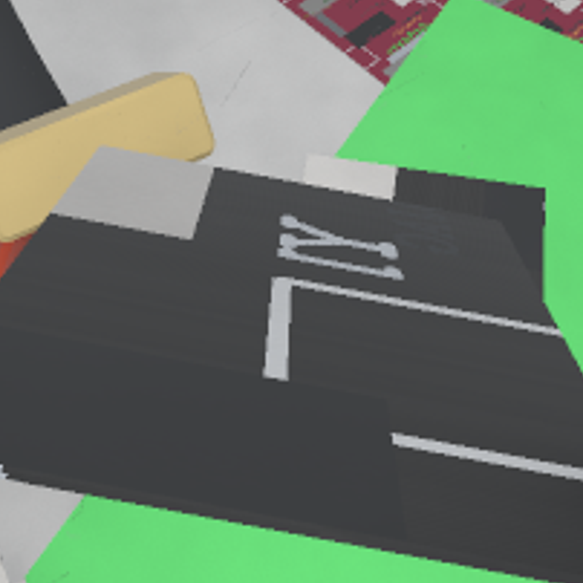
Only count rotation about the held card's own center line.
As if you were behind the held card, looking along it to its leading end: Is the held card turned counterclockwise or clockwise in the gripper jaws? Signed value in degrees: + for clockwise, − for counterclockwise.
+8
